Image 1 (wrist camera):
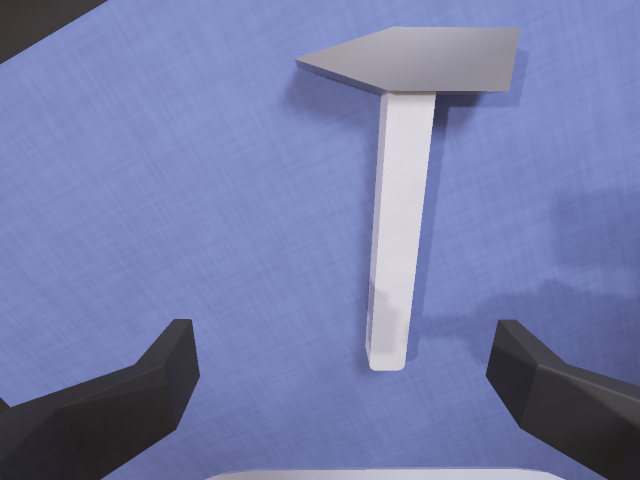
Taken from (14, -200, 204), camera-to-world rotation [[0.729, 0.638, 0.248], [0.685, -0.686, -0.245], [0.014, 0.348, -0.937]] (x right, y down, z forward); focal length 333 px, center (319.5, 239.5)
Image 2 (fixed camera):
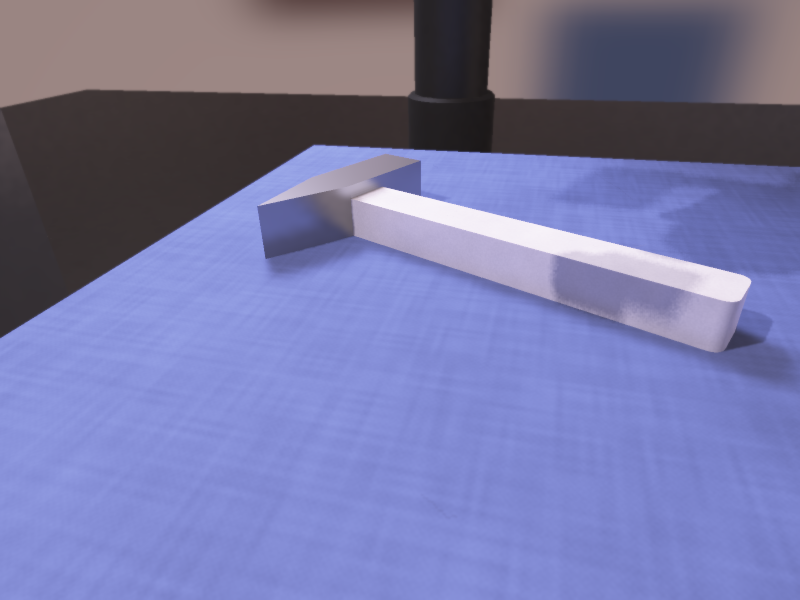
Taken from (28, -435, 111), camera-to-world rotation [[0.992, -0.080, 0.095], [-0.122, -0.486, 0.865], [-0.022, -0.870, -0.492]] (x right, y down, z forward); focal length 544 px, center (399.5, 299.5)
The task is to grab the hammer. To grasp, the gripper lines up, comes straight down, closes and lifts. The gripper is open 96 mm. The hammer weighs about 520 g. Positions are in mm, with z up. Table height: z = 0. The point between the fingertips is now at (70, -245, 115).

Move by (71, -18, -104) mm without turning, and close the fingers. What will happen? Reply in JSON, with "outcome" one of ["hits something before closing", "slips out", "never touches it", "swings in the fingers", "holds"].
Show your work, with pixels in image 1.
Open fingertips: (317, 322) and (457, 322)
Their height above the table: 11 mm
Way in: clear.
The fingers overlap it by 9 mm from their tips.
Width at the pads: 24 mm
Once gripped, the pads press on it head-on.
Weight: about 520 g
Center of mass: (415, 85), 147 mm horizontally from the middle of where it's gripped
That's more twist than the pads can resist.
Answer: {"outcome": "swings in the fingers"}

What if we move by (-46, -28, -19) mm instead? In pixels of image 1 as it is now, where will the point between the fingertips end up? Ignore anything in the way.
(197, 292)

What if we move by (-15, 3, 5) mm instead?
(318, 326)

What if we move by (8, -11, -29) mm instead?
(333, 330)

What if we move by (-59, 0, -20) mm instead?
(214, 212)

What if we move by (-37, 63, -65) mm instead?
(374, 114)

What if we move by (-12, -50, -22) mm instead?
(236, 372)

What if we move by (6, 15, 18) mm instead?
(407, 373)

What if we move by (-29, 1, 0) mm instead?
(278, 294)
